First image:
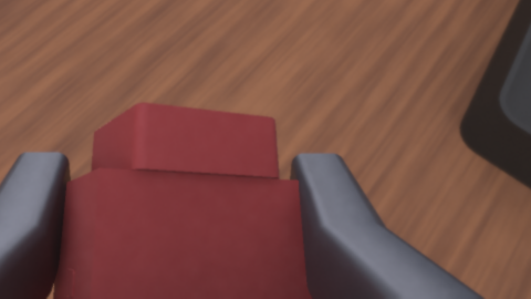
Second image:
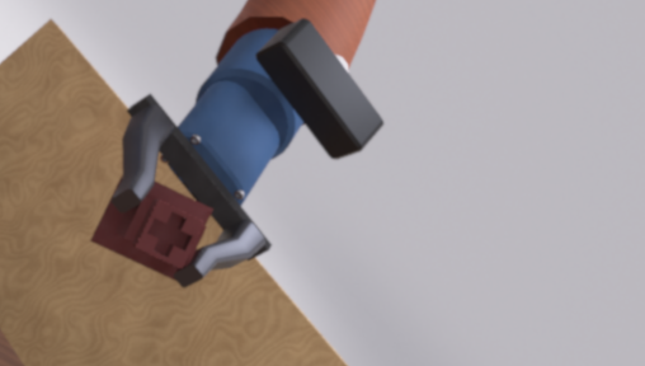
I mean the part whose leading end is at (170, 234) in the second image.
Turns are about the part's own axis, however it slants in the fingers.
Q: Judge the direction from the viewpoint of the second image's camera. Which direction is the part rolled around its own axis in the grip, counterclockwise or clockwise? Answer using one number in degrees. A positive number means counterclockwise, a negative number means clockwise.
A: 24.4
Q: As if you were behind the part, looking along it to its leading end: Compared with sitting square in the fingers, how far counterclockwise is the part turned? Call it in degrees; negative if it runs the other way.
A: -24.4
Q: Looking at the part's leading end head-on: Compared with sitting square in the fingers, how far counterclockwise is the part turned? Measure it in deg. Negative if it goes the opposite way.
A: 24.4
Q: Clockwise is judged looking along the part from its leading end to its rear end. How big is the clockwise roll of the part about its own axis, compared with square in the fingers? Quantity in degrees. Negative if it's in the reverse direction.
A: -24.4
